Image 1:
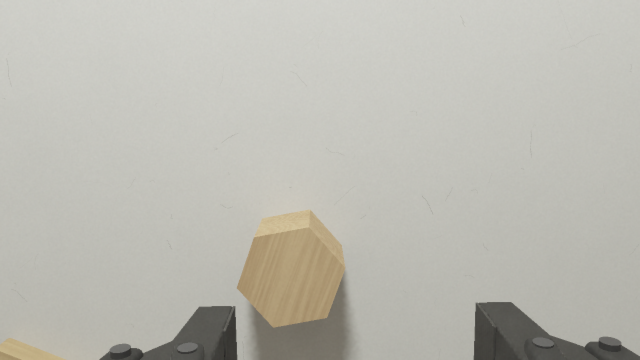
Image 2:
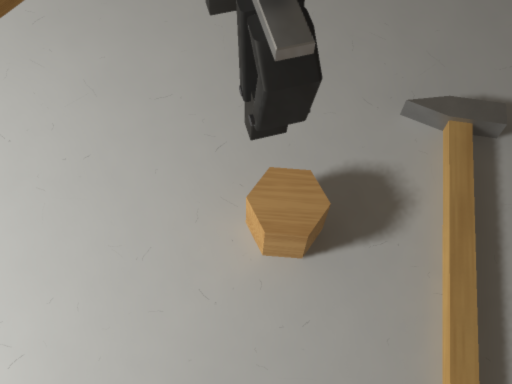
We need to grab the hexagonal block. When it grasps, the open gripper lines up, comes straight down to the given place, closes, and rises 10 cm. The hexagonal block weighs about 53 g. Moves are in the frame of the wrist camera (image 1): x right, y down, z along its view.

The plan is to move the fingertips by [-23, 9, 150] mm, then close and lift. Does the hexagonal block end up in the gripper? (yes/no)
yes
